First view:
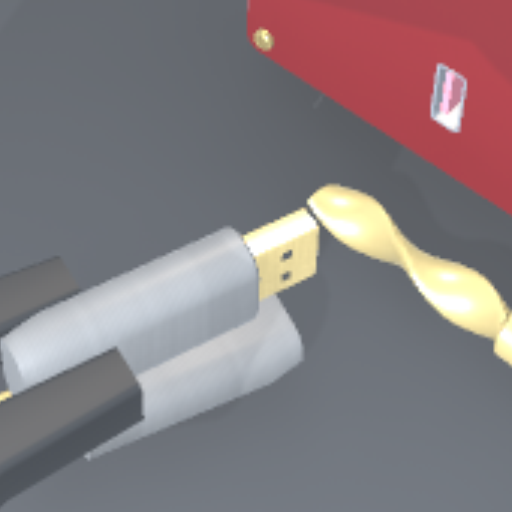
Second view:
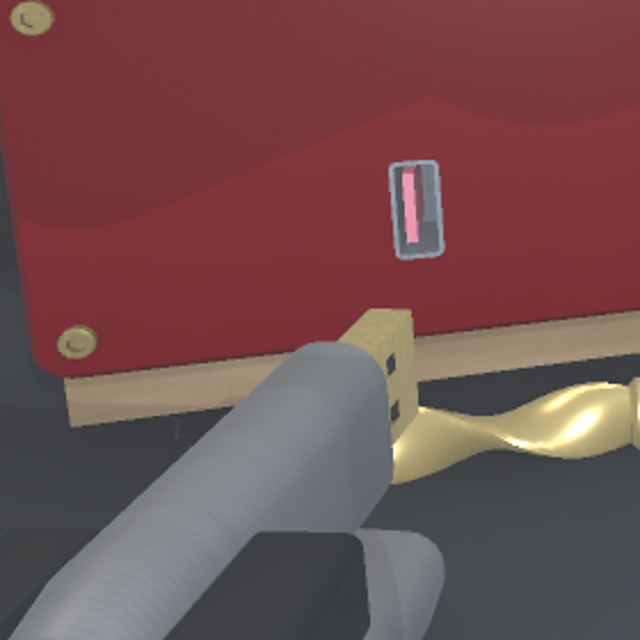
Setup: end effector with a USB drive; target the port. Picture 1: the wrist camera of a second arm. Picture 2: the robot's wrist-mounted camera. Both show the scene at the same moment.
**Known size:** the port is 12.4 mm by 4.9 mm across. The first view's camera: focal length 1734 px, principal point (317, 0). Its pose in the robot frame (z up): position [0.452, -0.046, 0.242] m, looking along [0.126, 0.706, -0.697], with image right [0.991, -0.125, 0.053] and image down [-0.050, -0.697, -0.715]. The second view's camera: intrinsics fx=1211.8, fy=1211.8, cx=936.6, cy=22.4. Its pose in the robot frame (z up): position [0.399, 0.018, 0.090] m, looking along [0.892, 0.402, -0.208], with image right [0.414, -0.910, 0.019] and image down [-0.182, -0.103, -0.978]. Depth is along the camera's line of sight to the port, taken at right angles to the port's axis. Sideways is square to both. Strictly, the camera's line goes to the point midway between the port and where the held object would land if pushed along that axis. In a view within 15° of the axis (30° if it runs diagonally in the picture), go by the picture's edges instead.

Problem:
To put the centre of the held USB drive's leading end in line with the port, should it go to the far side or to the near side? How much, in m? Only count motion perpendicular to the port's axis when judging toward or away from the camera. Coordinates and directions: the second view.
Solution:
0.004 m to the near side
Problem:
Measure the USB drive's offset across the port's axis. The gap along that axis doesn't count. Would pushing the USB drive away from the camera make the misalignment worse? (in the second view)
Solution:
Yes
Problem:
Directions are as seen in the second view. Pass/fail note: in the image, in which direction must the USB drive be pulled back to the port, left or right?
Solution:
Left
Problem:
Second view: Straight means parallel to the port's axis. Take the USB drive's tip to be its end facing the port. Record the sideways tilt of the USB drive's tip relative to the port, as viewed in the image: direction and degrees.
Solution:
Right, 17.7°
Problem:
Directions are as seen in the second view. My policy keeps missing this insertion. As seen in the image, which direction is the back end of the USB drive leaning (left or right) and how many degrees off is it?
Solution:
Left, 17.7 degrees
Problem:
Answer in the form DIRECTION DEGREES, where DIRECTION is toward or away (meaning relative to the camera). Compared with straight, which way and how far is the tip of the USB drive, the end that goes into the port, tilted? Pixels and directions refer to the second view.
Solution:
toward 5.2
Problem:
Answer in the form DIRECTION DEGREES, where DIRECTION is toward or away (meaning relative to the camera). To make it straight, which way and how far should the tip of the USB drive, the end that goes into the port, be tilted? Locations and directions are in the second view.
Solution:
away 5.2
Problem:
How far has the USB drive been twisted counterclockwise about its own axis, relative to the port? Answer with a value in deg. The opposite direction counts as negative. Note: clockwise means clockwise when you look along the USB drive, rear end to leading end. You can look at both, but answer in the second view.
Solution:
0.0
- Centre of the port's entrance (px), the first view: (448, 98)
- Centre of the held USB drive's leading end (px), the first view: (310, 241)
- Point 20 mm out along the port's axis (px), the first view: (373, 167)
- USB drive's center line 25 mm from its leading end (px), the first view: (168, 307)
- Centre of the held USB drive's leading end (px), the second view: (395, 360)
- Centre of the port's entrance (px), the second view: (416, 209)
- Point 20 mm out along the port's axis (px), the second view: (403, 269)
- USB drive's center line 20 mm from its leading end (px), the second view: (298, 469)
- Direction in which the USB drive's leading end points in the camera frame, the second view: [0.00, -0.22, 0.98]
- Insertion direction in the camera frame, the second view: [-0.32, -0.20, 0.93]
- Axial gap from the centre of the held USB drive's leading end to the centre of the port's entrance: 0.036 m
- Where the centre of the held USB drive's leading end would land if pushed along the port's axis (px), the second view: (420, 237)
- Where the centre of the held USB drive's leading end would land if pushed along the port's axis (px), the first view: (447, 115)
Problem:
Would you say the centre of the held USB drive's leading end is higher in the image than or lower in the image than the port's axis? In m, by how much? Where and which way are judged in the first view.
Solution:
0.002 m lower
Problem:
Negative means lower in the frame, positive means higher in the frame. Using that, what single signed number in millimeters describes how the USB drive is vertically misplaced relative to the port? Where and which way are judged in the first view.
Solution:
-2 mm
